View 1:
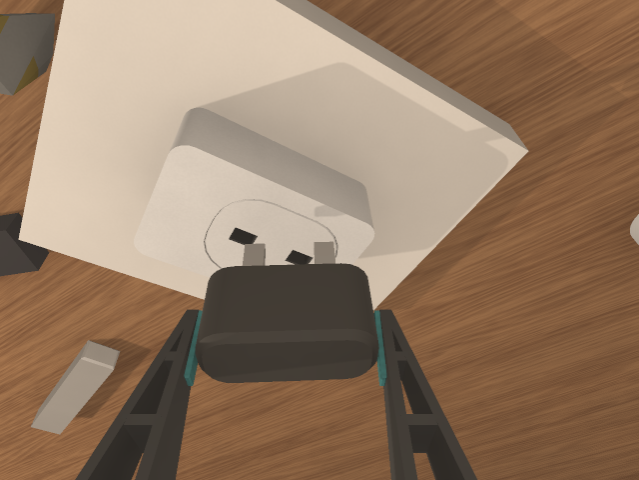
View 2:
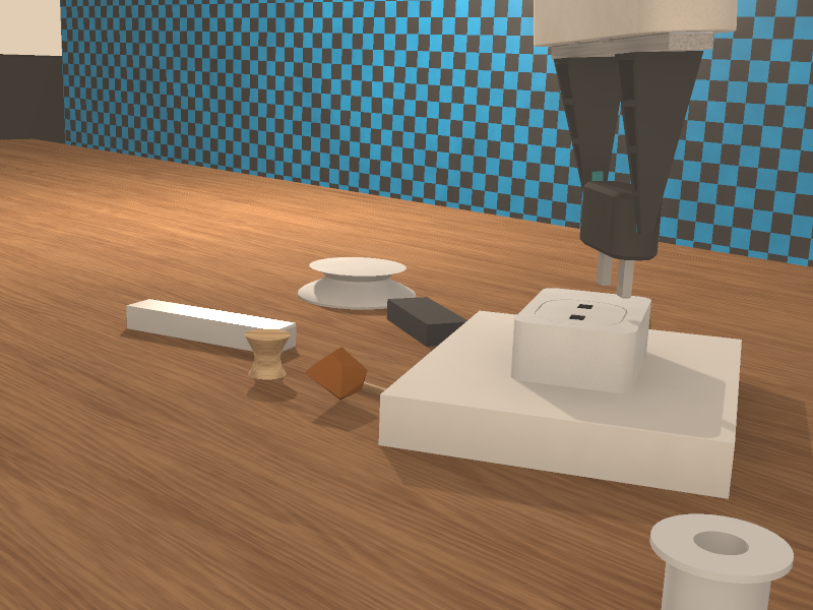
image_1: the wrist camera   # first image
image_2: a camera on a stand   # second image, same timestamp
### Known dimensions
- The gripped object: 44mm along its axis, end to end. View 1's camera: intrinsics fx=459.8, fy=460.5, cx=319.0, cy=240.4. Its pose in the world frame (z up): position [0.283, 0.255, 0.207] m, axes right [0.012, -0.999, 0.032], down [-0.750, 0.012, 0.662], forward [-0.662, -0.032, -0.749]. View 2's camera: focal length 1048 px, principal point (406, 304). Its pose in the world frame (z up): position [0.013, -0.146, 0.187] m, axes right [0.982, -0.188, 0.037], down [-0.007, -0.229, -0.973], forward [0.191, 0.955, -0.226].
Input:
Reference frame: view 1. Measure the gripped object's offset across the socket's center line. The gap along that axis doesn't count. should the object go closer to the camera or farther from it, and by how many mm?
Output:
farther from the camera, 11.1 mm

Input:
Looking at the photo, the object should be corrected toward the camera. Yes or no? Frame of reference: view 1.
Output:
No

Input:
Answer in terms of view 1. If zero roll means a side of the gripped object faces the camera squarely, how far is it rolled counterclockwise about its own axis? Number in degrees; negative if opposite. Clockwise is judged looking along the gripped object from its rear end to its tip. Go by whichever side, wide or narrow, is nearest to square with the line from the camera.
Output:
3

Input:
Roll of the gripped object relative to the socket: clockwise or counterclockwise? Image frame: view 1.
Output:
Counterclockwise

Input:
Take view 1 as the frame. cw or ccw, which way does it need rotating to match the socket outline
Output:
cw
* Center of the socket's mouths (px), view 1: (271, 248)
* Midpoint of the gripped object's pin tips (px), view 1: (289, 246)
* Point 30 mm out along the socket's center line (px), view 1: (267, 314)
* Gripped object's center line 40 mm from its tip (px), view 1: (288, 350)
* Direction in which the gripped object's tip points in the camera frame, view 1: [-0.04, -0.66, 0.75]
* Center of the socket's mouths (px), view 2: (581, 311)
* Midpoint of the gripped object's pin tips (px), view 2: (613, 290)
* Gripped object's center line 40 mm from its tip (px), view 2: (621, 196)
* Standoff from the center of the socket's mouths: 10.7 mm
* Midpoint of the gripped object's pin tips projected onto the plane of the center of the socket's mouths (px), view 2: (610, 315)
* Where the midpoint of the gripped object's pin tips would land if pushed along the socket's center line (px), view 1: (290, 225)

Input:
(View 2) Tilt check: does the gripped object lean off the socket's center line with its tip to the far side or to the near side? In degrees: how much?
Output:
0°
